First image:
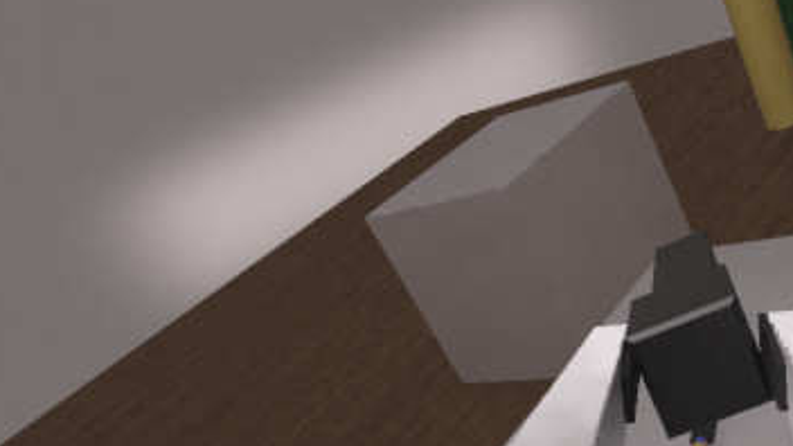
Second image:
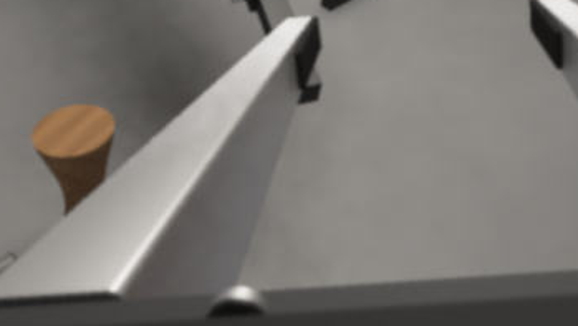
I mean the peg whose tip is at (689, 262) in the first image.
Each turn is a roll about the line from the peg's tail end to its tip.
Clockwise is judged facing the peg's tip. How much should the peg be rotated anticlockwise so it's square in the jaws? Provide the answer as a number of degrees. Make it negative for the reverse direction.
17.2

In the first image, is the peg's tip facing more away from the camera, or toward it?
Away
